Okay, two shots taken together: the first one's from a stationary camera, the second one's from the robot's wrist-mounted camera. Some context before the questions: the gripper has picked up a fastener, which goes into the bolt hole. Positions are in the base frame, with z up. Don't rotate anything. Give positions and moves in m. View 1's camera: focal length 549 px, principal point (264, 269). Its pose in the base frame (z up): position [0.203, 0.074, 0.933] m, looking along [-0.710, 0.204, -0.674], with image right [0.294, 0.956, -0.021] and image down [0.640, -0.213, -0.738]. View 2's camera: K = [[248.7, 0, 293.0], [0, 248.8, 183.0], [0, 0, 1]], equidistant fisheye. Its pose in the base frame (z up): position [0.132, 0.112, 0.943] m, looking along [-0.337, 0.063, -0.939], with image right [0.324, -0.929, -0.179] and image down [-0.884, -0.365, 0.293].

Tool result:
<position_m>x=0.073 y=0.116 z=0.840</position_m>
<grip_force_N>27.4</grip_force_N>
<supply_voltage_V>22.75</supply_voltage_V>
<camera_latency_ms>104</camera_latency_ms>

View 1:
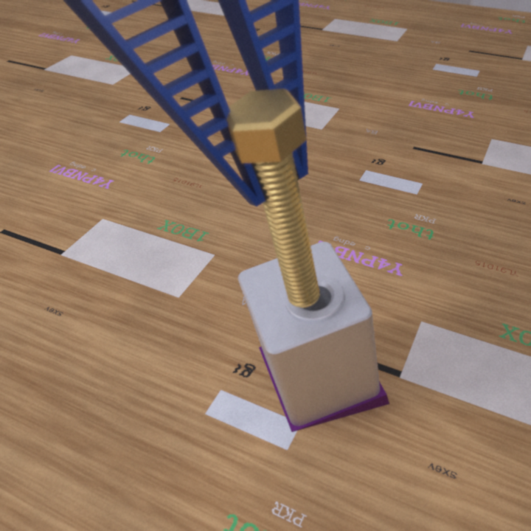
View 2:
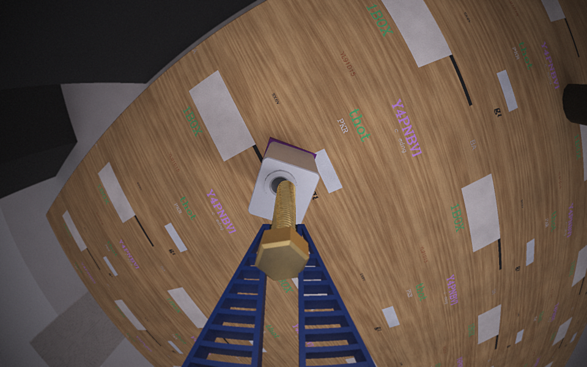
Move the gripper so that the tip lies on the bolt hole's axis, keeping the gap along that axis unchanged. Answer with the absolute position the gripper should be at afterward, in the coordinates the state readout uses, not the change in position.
x=0.072 y=0.120 z=0.841
